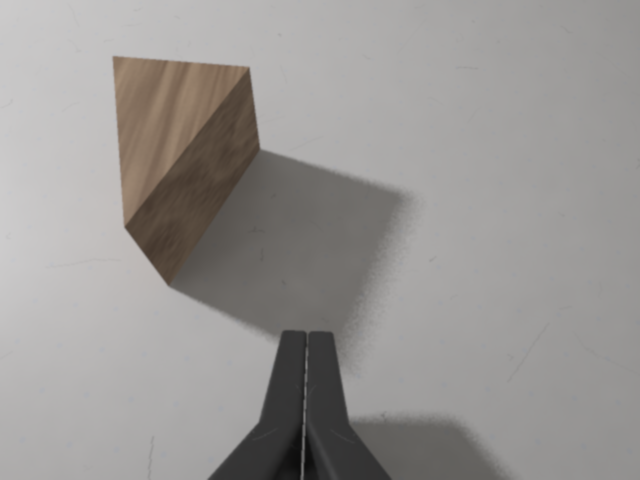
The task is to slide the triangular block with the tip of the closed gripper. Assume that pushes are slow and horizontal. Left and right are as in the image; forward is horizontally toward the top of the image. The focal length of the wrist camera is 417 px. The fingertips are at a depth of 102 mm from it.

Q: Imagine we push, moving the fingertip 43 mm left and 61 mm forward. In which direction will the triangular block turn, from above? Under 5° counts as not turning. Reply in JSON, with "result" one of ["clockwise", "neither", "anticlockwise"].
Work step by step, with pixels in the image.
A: The push goes from [306, 360] to [171, 160].
In the image, it goes mostly up.
The center of mass is at [181, 151]. Projected to the push's height, it's at [183, 156].
The push's line passes left of the center of mass.
Pushing up, left of the center of mass, turns it clockwise.
Answer: {"result": "clockwise"}
